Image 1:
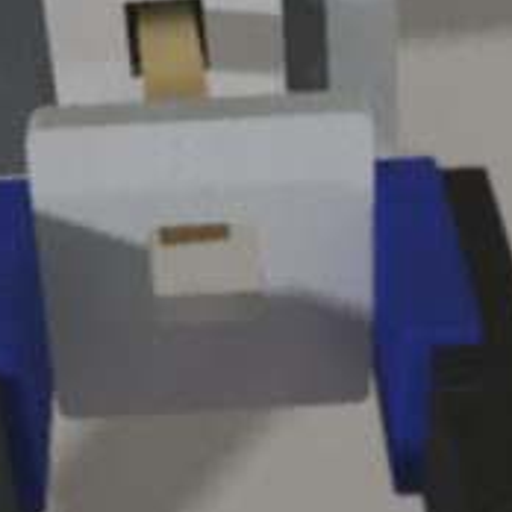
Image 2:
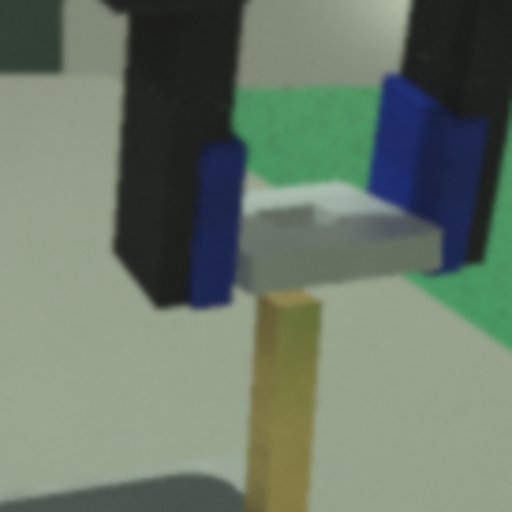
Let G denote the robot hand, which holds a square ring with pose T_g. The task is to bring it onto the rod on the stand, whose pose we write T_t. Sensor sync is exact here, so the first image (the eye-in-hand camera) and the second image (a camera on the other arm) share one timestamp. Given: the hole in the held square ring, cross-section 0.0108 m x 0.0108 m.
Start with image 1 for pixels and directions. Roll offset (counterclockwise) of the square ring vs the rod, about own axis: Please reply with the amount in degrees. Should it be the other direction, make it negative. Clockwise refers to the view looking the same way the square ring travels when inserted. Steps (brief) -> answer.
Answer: Across its leading end, its midline runs from [46, 255] to [365, 237]
Matched to the rod, that would run from [47, 259] to [365, 233]
So it's rolled about 2° clockwise
Answer: -2
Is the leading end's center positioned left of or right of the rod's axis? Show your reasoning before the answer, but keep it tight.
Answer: Leading end at [205, 246], rod at [192, 211]
Gap along the axis ≈ 7.2 mm
Pushed straight on, it lands at [200, 214]
Its miss has a component of 7.9 px right
Scale that way ≈ 9.55 px/mm
Offset = 7.9 / 9.55 = 0.8 mm
Answer: Right
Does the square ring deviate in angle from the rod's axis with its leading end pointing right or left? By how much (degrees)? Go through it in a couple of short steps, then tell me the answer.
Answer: Leading end at [205, 246]
10 mm back along its center line: [208, 295]
If it were straight, that would be at [213, 295]
The difference has a component of 5.0 px left
At about 10.59 px/mm, that's 5.0 / 10.59 = 0.5 mm
Its tail end leans asin(0.5 / 10) = 3° that way, so its leading end points right
Answer: 3° right
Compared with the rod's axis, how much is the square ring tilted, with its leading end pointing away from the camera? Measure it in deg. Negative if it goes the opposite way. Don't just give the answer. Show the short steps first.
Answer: If it were straight, the square ring would be seen about 28° from end-on
It's seen about 28° from end-on
Its tail end leans 28 - 28 = 0°
Answer: 0
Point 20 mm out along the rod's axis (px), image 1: [206, 307]
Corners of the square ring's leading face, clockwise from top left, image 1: [28, 106], [365, 87], [364, 371], [62, 388]
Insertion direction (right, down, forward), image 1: [-0.08, -0.49, 0.87]
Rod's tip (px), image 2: [289, 296]
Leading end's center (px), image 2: [298, 252]
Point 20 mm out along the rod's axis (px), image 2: [297, 171]
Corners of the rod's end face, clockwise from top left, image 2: [256, 291], [298, 287], [322, 301], [279, 306]
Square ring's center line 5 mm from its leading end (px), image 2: [299, 221]
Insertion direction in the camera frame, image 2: [-0.05, 0.97, 0.24]
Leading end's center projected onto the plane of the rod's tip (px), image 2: [295, 297]
